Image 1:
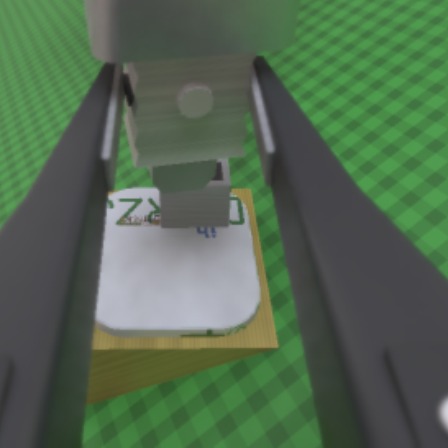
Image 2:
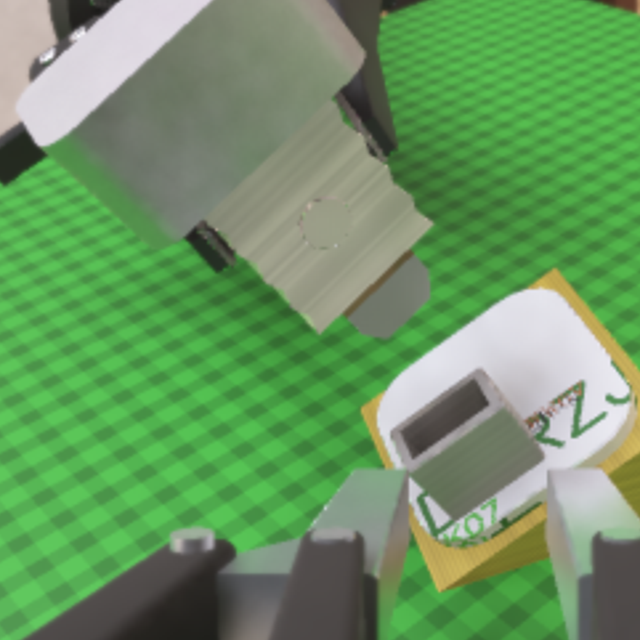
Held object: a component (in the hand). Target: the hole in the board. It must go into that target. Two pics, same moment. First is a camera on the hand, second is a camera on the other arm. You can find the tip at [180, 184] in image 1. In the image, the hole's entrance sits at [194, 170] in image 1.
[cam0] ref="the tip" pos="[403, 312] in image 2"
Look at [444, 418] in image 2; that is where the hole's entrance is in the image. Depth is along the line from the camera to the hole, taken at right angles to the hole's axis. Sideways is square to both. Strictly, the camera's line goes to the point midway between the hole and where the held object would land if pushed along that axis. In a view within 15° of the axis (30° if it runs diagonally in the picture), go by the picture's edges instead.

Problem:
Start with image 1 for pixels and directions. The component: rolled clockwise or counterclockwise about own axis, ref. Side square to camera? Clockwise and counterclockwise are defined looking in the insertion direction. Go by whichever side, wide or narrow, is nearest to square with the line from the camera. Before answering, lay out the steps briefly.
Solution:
Across its tip, its midline runs from [160, 187] to [200, 182]
Square to the camera, that would run from [159, 183] to [201, 185]
So it's rolled about 13° counterclockwise
Final answer: counterclockwise
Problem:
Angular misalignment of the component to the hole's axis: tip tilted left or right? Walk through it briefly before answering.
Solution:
Tip at [180, 184]
30 mm back along its center line: [183, 84]
If it were straight, that would be at [179, 84]
The difference has a component of 4.6 px right
At about 4.4 px/mm, that's 4.6 / 4.4 = 1.0 mm
Its tail end leans asin(1.0 / 30) = 2° that way, so its tip points left
Final answer: left
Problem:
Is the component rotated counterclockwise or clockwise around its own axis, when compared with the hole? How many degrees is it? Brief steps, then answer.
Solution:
Across its tip, its midline runs from [160, 187] to [200, 182]
Matched to the hole, that would run from [159, 184] to [201, 184]
So it's rolled about 11° counterclockwise
Final answer: counterclockwise, 11°
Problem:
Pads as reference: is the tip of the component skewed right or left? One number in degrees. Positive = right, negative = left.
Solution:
-4
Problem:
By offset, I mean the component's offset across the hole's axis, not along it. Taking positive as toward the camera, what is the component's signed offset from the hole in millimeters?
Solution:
+17.4 mm
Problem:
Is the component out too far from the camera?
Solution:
No
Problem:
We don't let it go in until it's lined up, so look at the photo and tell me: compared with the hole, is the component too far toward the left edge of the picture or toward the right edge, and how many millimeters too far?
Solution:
Toward the left edge, 3.8 mm
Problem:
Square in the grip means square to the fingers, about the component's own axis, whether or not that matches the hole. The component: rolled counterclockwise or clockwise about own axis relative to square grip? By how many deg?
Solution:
counterclockwise, 11°
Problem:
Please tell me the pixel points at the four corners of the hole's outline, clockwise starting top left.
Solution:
[166, 162], [221, 161], [223, 180], [166, 181]
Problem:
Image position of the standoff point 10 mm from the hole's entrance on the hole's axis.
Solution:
[194, 143]
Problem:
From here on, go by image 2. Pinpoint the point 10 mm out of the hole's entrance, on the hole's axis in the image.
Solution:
[413, 383]
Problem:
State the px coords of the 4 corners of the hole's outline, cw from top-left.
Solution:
[399, 431], [474, 377], [490, 404], [412, 459]
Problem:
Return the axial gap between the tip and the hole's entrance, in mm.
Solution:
10.7 mm
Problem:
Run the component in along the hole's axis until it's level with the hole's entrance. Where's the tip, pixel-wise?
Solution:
[433, 349]
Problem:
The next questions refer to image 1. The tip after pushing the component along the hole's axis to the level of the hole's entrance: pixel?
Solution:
[180, 215]
